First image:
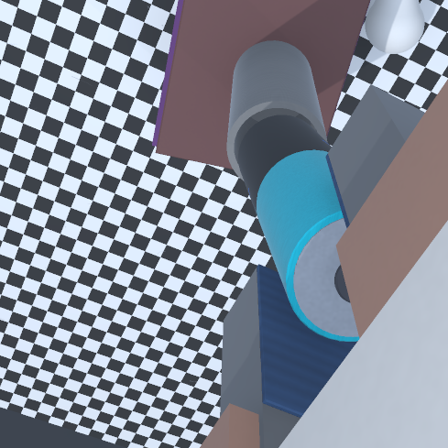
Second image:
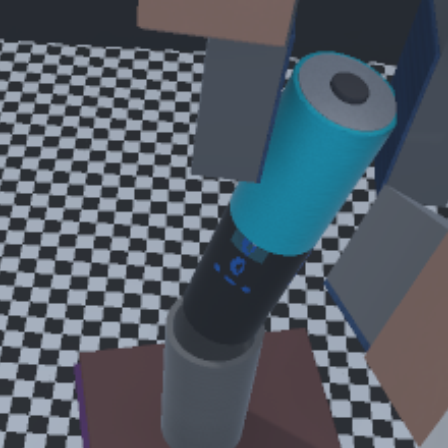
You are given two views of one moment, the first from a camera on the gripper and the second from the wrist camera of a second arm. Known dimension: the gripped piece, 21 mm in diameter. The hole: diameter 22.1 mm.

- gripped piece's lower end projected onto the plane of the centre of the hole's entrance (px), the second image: [219, 326]
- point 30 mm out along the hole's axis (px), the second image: [225, 248]
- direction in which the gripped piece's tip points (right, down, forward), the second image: [-0.26, 0.47, 0.85]
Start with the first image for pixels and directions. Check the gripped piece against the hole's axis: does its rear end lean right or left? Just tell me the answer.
right
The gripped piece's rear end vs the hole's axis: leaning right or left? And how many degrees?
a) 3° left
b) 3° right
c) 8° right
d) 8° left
c
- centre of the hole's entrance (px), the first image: [277, 148]
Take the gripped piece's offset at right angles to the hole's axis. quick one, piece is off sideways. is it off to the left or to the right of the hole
to the right
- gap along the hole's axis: 0.0071 m
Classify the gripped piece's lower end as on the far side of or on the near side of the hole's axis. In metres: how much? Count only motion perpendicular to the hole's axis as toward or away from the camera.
near side, 0.0010 m
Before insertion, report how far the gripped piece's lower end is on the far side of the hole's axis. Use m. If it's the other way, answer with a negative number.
-0.0010
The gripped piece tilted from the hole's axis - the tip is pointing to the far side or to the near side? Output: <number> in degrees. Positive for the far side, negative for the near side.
11
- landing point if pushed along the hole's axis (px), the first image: [279, 144]
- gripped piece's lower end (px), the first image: [280, 156]
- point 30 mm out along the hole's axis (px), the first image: [281, 208]
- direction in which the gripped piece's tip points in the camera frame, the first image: [-0.11, -0.27, 0.96]
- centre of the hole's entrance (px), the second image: [215, 326]
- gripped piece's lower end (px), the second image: [222, 310]
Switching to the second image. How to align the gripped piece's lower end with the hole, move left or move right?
left
